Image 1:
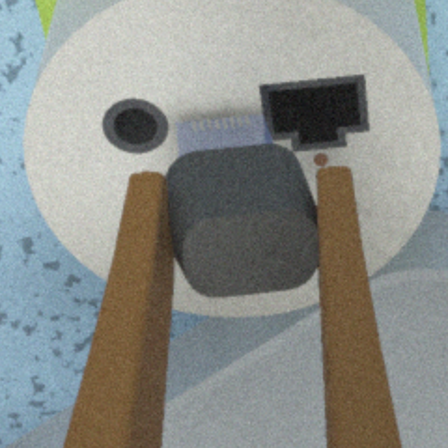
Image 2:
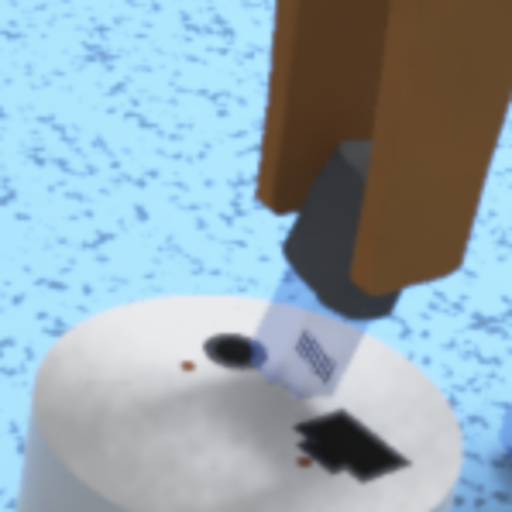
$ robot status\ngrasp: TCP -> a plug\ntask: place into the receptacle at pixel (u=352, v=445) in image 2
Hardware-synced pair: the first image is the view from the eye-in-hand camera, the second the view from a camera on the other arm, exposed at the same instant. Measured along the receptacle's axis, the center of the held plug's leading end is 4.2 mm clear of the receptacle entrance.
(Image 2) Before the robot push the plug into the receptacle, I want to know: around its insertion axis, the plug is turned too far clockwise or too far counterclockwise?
Too far clockwise
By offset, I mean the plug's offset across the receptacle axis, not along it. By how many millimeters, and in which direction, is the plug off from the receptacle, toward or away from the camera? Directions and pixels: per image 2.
8.1 mm away from the camera
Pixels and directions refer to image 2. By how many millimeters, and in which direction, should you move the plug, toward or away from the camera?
8.1 mm toward the camera
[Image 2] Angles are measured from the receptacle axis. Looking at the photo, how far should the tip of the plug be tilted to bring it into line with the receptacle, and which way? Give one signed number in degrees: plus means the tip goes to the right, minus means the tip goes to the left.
14°
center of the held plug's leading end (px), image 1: (220,140)
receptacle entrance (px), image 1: (315,108)
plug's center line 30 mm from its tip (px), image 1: (248,243)
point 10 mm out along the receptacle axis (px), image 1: (317,150)
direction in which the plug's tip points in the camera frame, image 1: [-0.16, -0.43, 0.89]
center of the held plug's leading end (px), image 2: (290,370)
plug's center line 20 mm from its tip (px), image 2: (350,252)
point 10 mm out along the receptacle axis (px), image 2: (365,382)
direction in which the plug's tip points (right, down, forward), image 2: [-0.39, 0.81, 0.43]
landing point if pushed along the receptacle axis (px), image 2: (285,397)
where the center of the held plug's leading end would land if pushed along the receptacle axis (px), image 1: (221,122)
